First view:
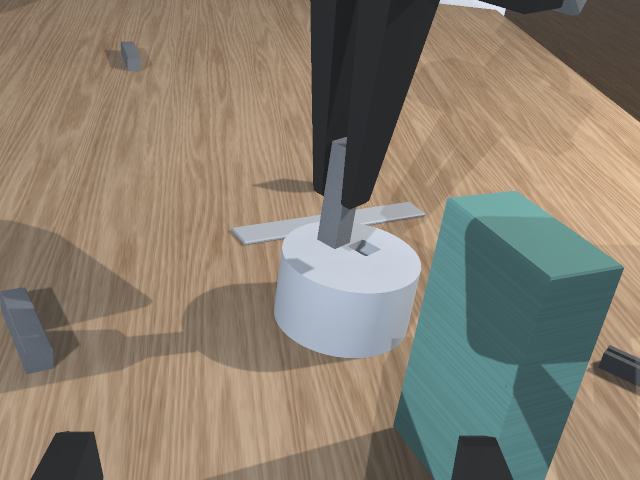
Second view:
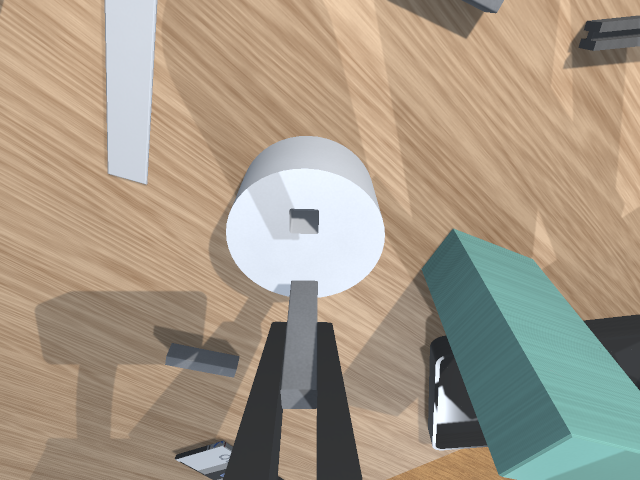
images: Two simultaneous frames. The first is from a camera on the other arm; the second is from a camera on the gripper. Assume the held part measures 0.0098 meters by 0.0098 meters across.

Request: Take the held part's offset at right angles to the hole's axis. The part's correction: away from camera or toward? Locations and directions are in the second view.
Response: Toward the camera.

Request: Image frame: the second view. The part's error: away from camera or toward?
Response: Away from the camera.

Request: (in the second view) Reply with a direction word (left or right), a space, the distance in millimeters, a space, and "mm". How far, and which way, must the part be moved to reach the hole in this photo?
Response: left 2 mm

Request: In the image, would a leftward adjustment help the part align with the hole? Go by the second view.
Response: Yes

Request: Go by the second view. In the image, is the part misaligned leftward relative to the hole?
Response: No
